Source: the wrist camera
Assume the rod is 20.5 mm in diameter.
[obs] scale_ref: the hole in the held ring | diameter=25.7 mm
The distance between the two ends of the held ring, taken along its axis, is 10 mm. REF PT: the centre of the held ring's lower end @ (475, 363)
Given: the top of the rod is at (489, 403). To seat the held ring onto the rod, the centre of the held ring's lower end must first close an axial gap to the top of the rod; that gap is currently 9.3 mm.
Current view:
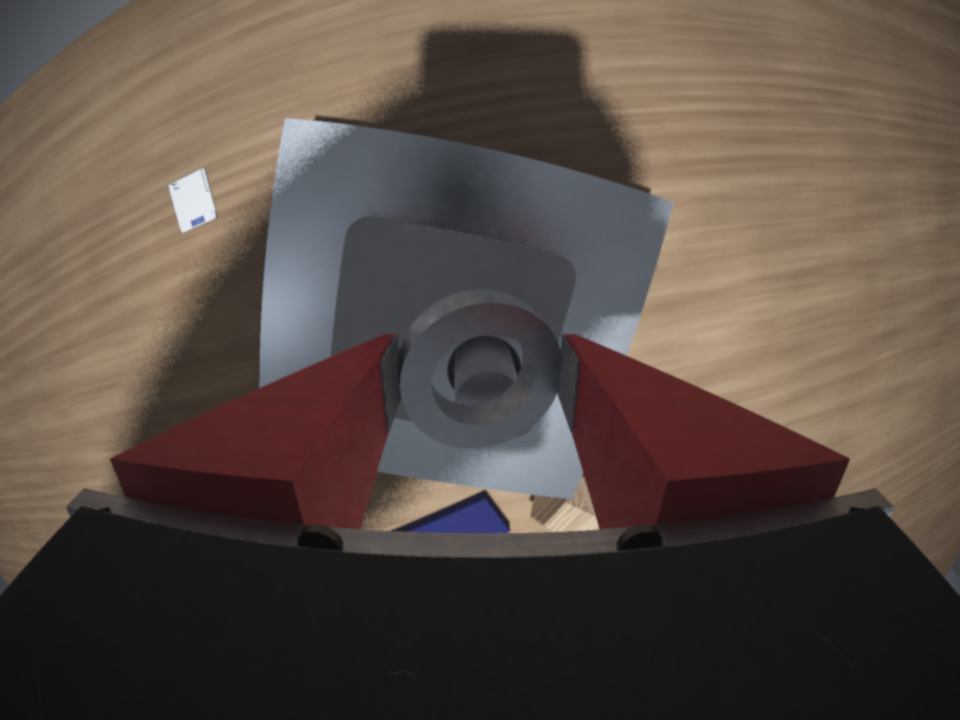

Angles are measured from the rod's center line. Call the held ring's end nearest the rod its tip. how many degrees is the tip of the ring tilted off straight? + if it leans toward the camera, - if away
+6°

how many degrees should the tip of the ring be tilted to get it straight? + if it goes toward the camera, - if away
-6°

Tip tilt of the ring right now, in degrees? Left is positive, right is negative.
+9°

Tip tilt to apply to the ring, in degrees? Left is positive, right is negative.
-9°

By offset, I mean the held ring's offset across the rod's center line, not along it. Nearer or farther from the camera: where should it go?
farther
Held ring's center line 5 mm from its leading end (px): (480, 372)
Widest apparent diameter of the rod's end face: 69 px
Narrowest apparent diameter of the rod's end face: 60 px
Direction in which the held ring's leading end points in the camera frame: [-0.22, -0.45, 0.87]
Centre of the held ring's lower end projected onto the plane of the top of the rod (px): (474, 350)
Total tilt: 11°
